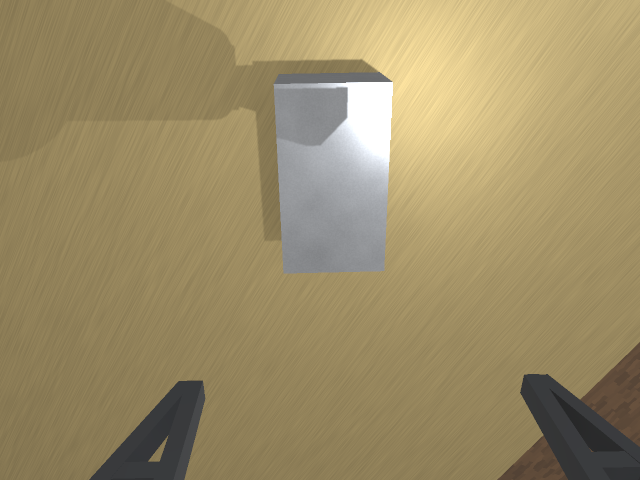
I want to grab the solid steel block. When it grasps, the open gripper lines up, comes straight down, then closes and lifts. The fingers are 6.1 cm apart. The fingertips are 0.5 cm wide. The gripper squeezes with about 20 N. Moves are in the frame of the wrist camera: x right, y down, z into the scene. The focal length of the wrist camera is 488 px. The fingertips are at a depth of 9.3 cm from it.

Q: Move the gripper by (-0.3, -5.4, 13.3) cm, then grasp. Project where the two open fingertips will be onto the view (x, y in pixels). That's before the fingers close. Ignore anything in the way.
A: (265, 184) and (396, 183)

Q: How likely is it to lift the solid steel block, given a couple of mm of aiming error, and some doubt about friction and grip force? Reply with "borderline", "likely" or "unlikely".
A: borderline
